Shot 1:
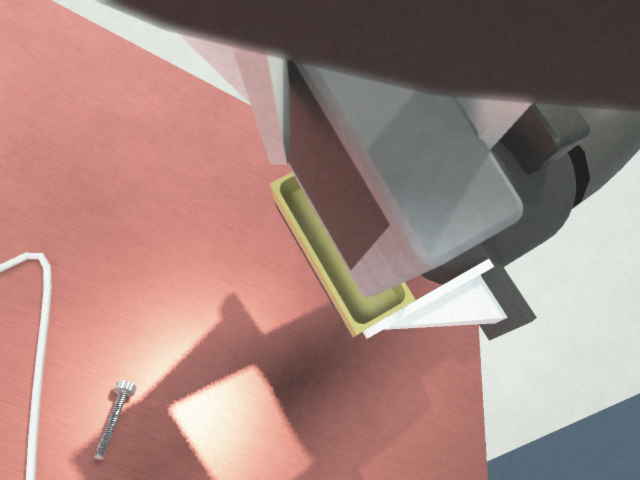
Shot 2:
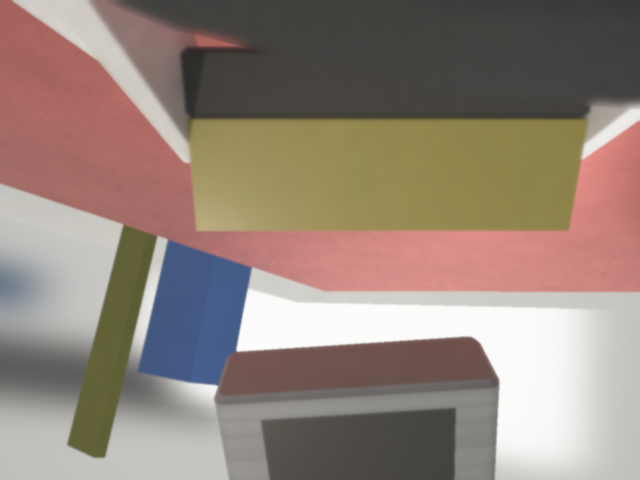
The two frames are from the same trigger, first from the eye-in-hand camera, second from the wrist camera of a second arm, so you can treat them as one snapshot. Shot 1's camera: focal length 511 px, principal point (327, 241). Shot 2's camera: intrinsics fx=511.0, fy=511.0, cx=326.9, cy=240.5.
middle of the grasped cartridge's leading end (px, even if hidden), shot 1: (343, 200)
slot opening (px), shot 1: (341, 240)
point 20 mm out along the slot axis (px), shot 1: (344, 224)
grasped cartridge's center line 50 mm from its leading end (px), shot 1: (366, 131)
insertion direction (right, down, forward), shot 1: [-0.02, 0.24, 0.97]
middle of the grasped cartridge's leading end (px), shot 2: (353, 363)
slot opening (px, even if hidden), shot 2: (376, 209)
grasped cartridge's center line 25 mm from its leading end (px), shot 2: (360, 462)
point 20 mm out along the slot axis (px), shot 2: (372, 309)
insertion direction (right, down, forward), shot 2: [0.00, -0.94, -0.35]
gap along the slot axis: 31.6 mm
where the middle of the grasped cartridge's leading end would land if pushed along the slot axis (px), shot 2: (357, 211)
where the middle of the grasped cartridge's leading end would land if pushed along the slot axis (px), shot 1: (338, 230)
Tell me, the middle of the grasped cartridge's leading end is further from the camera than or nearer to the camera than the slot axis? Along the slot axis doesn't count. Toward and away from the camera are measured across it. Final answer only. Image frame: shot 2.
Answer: nearer
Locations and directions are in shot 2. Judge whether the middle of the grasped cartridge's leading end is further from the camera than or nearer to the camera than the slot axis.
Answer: nearer
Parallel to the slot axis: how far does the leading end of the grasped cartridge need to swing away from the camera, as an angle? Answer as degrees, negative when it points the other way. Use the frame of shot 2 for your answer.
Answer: 0.6
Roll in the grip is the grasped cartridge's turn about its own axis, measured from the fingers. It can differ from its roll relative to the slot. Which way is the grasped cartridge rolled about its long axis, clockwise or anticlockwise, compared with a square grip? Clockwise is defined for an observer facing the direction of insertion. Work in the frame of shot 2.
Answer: anticlockwise
